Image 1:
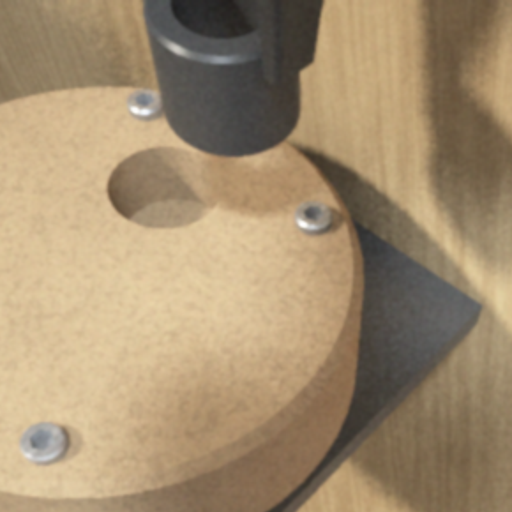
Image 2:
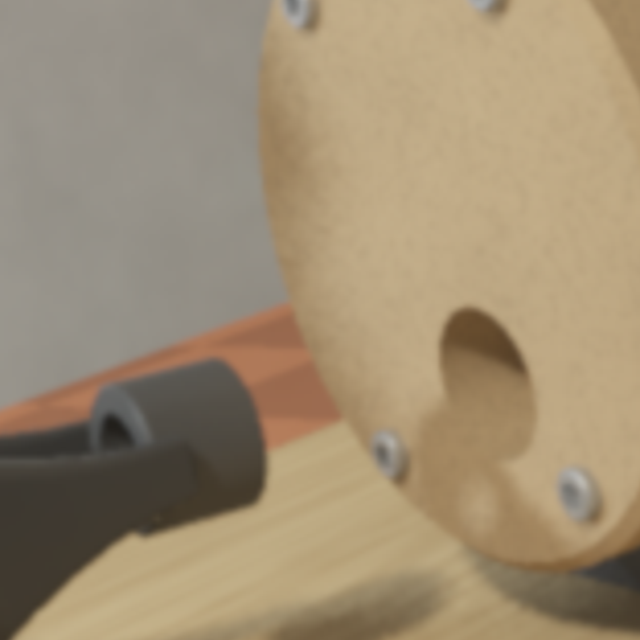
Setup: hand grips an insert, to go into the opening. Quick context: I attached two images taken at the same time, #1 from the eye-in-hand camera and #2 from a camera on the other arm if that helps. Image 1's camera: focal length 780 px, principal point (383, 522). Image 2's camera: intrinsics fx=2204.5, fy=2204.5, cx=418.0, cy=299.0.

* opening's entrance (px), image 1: (165, 186)
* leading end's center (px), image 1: (232, 105)
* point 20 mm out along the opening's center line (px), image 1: (143, 86)
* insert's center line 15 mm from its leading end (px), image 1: (221, 5)
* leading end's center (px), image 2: (229, 432)
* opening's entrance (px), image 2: (486, 384)
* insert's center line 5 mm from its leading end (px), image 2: (195, 442)
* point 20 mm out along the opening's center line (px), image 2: (356, 430)
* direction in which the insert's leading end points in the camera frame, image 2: [0.84, -0.21, 0.50]
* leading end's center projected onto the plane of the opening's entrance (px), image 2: (402, 374)
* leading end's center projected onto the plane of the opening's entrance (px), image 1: (246, 241)
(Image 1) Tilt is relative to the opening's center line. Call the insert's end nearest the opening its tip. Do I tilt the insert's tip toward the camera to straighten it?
Yes.
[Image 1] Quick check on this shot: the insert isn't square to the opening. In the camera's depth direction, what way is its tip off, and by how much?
Away from the camera, 3°
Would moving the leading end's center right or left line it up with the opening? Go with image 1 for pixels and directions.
left
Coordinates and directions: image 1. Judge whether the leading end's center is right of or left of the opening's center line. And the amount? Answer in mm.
right, 13 mm
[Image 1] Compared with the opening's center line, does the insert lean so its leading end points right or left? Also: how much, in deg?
right, 1 deg
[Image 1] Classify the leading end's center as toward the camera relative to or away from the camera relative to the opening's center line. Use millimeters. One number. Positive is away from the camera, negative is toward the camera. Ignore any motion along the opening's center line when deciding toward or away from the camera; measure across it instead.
-15
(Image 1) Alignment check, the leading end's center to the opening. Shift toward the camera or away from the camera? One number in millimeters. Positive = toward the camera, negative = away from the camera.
-15
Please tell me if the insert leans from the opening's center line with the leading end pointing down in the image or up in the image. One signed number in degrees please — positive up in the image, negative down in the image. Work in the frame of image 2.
-3
